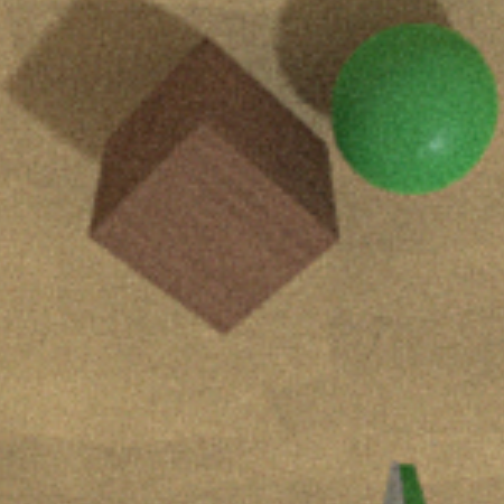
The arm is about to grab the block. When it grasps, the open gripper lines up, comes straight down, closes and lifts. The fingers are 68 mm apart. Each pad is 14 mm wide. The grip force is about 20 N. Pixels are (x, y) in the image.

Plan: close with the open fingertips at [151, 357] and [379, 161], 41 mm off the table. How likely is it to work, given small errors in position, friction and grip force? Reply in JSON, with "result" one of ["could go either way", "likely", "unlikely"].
{"result": "could go either way"}
